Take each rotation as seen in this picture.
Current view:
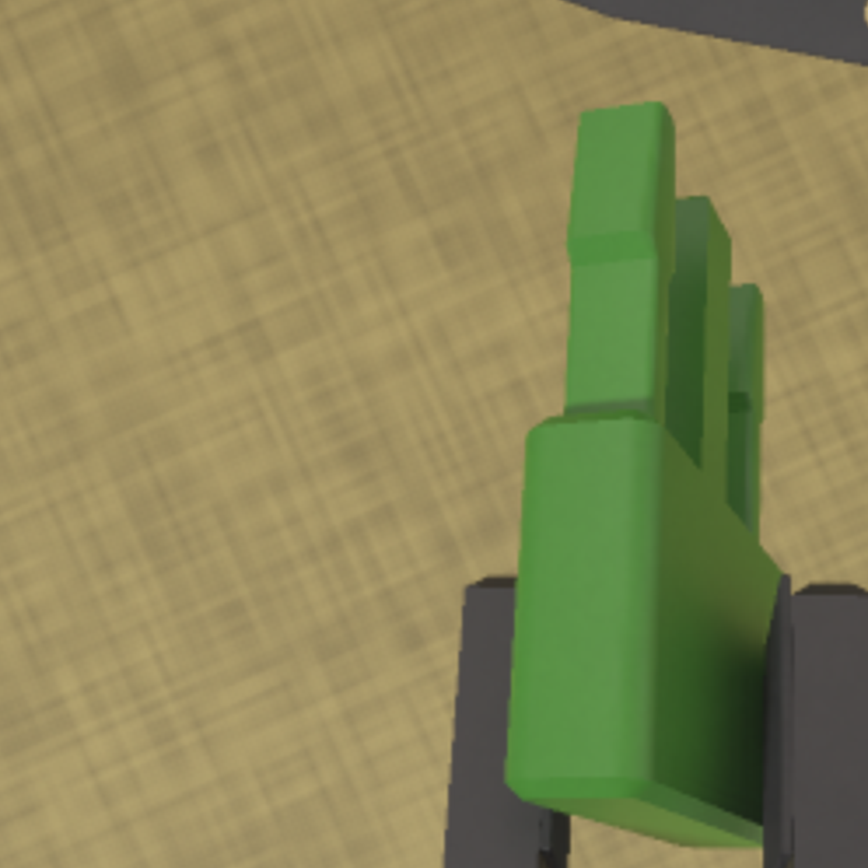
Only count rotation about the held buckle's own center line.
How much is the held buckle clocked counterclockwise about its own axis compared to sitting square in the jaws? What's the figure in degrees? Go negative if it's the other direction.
+17

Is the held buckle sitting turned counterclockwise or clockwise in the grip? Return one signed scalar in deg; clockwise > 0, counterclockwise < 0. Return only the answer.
-17
